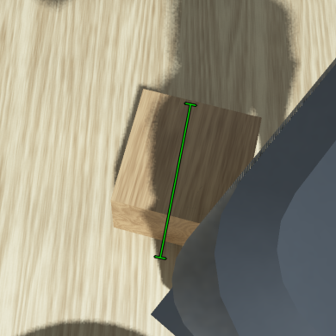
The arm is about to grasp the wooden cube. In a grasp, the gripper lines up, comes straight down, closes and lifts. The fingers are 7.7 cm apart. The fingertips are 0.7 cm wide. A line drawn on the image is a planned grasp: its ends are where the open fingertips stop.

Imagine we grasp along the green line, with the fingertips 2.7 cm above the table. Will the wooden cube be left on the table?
No.
